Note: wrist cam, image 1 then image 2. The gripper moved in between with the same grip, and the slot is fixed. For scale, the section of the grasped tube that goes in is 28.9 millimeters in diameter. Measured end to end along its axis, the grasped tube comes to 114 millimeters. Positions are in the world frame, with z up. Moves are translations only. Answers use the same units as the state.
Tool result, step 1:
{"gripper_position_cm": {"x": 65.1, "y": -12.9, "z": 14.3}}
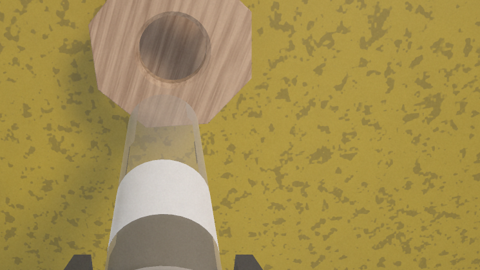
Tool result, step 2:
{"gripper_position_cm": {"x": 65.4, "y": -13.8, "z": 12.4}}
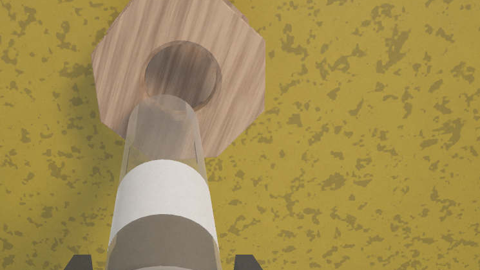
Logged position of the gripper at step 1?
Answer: {"x": 65.1, "y": -12.9, "z": 14.3}
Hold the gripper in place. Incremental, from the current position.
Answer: {"x": 0.0, "y": 0.0, "z": 0.0}
